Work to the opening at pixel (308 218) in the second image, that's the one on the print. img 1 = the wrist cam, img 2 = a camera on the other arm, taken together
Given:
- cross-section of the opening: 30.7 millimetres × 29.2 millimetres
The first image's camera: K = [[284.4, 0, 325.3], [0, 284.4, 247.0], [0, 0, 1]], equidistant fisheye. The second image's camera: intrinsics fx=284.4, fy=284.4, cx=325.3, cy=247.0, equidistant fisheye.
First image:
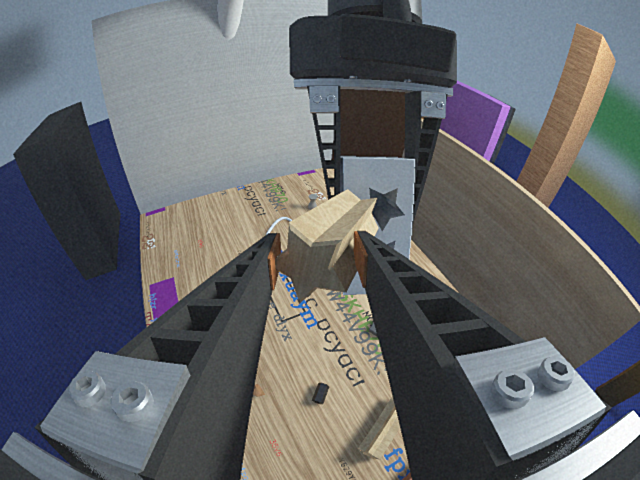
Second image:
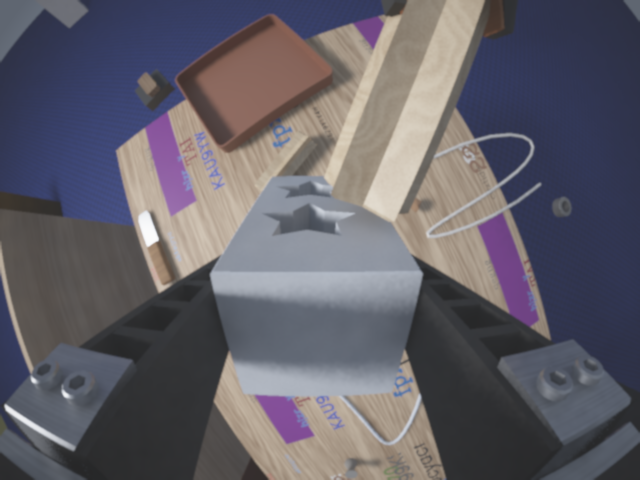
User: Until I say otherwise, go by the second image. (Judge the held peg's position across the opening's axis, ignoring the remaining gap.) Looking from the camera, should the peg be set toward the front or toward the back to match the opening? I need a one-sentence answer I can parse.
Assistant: It should be set toward the front.
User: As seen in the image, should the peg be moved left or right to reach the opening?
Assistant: Left
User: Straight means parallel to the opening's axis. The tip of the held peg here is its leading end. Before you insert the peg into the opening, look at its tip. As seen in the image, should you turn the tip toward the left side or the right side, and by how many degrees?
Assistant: The right side, 19 degrees
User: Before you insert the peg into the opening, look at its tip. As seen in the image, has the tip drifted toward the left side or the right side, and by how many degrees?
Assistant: The left side, 19 degrees
